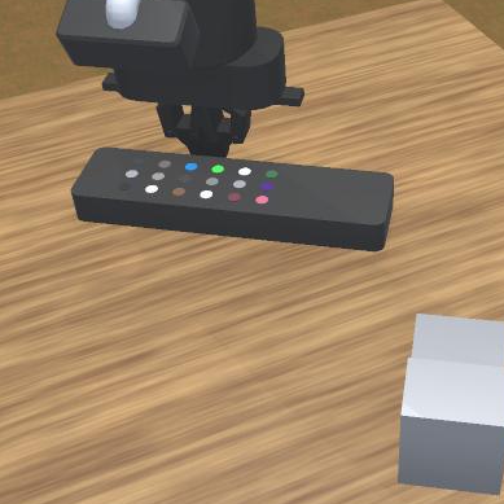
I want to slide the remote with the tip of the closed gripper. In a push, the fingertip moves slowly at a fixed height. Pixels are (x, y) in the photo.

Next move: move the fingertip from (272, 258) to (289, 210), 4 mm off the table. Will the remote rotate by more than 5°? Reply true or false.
true
